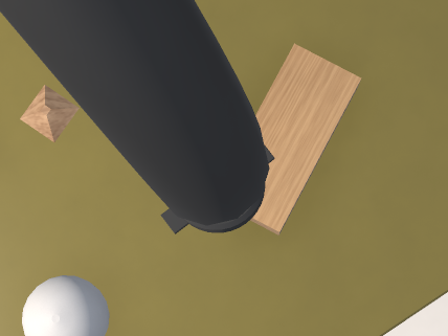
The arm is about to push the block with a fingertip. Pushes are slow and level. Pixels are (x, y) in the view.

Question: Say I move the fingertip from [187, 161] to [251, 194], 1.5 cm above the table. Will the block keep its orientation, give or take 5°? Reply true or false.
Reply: false
